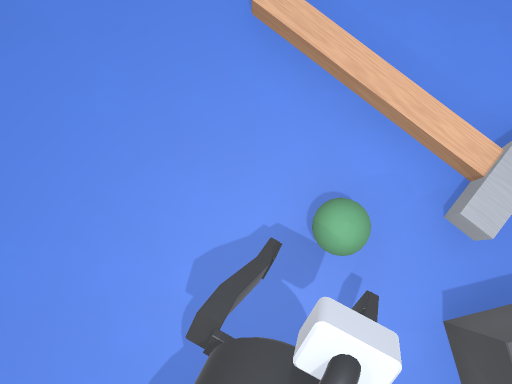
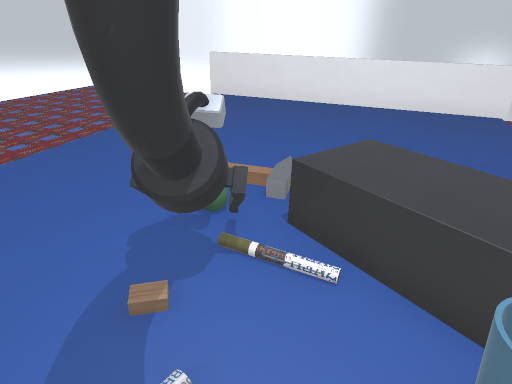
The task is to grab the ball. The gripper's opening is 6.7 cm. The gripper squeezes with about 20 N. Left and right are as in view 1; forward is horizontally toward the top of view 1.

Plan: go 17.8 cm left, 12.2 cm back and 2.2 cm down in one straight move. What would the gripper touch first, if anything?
The block
